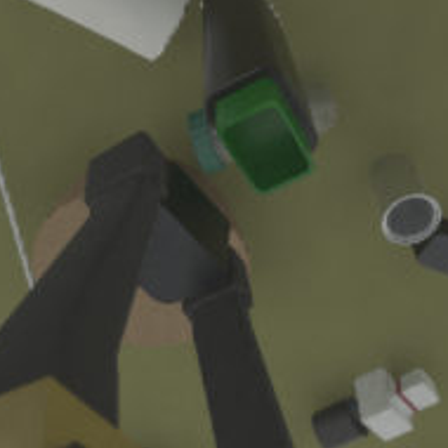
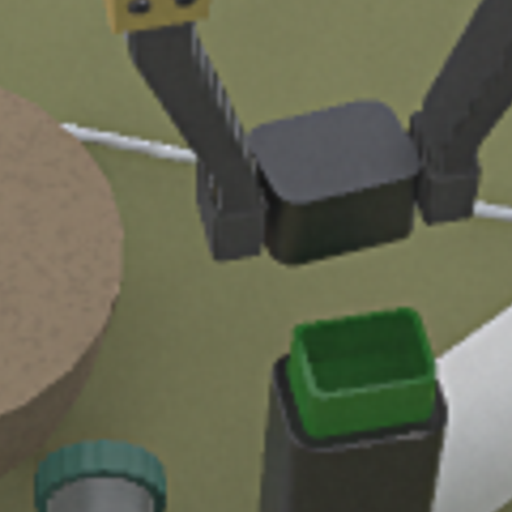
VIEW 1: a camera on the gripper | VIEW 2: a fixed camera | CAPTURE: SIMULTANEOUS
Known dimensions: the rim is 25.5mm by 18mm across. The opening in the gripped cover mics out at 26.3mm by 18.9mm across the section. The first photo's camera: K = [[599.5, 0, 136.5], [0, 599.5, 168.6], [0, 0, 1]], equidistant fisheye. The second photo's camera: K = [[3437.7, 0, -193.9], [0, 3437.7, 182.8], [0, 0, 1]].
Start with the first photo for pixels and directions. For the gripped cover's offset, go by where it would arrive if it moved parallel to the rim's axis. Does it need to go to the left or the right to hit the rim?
right
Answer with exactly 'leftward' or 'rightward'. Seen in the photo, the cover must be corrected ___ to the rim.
rightward
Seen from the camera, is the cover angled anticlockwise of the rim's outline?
Yes
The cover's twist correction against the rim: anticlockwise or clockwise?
The twist correction is clockwise.
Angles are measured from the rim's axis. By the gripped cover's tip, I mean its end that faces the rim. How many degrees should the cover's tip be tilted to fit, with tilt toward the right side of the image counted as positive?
-7°
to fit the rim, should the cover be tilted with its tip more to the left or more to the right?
left
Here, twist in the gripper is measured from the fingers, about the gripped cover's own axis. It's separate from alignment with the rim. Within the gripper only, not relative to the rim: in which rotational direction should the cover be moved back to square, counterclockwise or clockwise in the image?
Clockwise
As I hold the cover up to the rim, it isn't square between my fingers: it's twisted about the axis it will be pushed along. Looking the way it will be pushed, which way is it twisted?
Counterclockwise
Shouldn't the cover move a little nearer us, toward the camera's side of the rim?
Yes
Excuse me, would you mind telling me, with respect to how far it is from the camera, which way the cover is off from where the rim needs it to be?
Too far from the camera
